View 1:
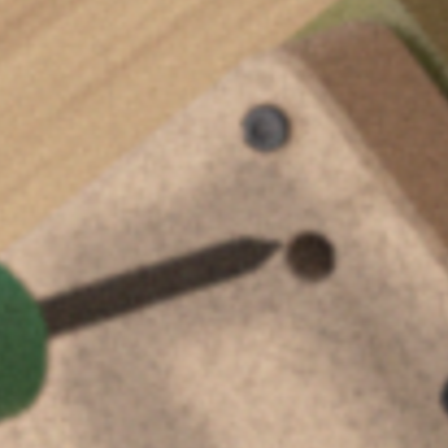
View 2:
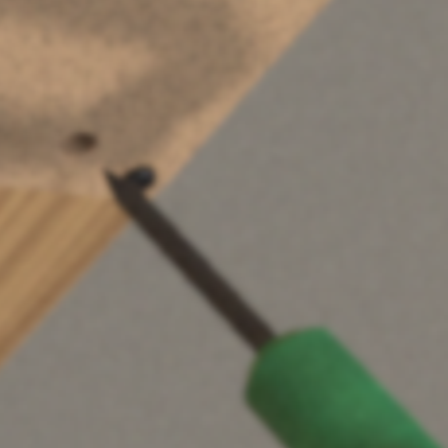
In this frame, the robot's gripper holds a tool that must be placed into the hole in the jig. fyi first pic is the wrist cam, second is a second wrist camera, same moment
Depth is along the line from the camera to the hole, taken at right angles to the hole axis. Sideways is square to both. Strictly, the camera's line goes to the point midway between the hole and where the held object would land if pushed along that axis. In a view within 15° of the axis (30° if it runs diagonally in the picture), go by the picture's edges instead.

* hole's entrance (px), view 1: (311, 257)
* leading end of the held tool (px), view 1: (281, 243)
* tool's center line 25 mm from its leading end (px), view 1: (75, 309)
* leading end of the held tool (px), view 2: (103, 169)
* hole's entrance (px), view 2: (77, 146)
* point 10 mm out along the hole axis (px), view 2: (105, 215)
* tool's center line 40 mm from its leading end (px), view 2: (323, 405)
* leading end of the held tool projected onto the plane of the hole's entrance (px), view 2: (94, 147)
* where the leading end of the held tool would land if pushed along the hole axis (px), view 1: (294, 235)

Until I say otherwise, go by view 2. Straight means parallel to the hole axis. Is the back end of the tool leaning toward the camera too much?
Yes

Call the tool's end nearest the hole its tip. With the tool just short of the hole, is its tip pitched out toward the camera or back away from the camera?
Back away from the camera

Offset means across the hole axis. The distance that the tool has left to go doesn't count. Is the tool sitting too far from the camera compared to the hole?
Yes

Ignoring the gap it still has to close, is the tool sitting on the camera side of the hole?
No

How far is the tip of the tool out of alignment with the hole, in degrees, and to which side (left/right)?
16 degrees, left
